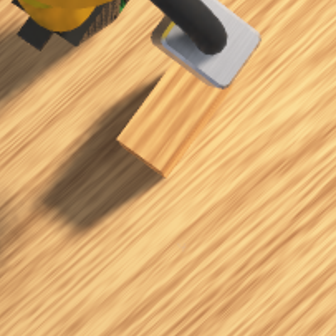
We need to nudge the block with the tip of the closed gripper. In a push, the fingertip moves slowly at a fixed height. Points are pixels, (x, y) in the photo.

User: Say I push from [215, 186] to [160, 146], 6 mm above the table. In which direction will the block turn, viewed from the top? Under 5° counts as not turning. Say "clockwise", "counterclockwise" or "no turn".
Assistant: clockwise

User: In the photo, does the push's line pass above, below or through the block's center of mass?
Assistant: Below it

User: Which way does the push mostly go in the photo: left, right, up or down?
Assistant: left
